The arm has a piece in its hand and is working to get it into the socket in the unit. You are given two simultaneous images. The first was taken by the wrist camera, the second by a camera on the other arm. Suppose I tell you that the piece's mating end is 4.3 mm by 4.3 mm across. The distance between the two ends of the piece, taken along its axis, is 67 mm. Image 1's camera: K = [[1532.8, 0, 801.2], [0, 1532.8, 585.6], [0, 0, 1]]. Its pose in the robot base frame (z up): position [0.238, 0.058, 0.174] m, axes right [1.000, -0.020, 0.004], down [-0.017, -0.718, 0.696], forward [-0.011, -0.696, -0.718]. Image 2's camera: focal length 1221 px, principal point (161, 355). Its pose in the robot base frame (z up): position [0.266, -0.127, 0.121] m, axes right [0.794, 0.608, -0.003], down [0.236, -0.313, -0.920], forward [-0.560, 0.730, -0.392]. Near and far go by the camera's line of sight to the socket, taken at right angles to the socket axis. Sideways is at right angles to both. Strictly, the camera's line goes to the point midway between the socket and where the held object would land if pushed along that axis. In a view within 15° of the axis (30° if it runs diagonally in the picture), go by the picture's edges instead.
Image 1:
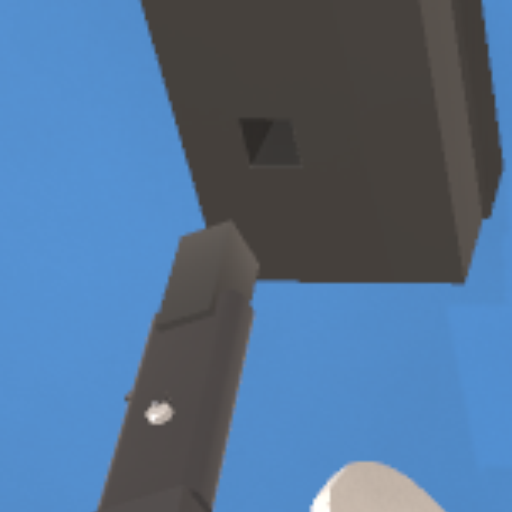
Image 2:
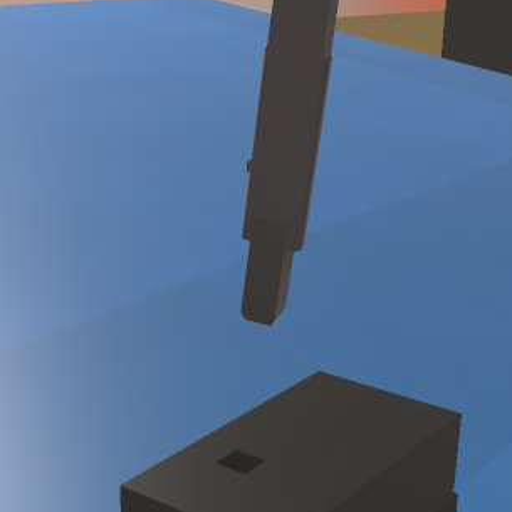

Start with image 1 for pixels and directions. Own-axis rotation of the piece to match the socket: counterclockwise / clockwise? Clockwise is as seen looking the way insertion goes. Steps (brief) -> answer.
Across its tip, its midline runs from (203, 249) to (241, 237)
Matched to the socket, that would run from (201, 244) to (243, 242)
So it's rolled about 16° counterclockwise
Final answer: Clockwise
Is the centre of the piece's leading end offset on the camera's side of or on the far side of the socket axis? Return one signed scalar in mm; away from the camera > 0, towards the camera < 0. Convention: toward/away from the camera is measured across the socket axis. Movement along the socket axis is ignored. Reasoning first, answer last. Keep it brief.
Image 1: tip at (222, 243), socket at (270, 143)
Image 2: tip at (262, 317), socket at (241, 461)
Let g be the gap along the axis, d the offset away from image 1's camera, and s the offset to the right in image 1
s ≈ 0.1 mm
In image 1 it looks 8.8 mm out along the axis: 0.54 g + 0.84 d = 8.8
In image 2 it looks 17.7 mm out along the axis: 0.88 g - 0.16 d - 0.44 s = 17.7
Solving: g = 19.8 mm, d = -2.2 mm
Final answer: -2.2
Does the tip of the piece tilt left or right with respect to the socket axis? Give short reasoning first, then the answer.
Tip at (222, 243)
30 mm back along its center line: (160, 488)
If it were straight, that would be at (101, 485)
The difference has a component of 53.9 px right
At about 16.32 px/mm, that's 53.9 / 16.32 = 3.3 mm
Its tail end leans asin(3.3 / 30) = 6° that way, so its tip points left
Final answer: Left
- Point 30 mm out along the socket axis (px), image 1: (173, 336)
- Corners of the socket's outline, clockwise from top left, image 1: (238, 119), (290, 120), (301, 167), (250, 166)
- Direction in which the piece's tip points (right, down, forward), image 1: [-0.13, -0.70, 0.70]
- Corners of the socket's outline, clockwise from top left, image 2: (216, 462), (237, 449), (265, 460), (245, 473)
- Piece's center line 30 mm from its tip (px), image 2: (295, 78)
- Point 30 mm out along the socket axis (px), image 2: (246, 239)
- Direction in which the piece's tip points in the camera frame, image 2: [-0.08, 0.88, 0.47]
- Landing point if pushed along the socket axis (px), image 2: (257, 459)
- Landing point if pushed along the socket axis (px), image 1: (281, 125)
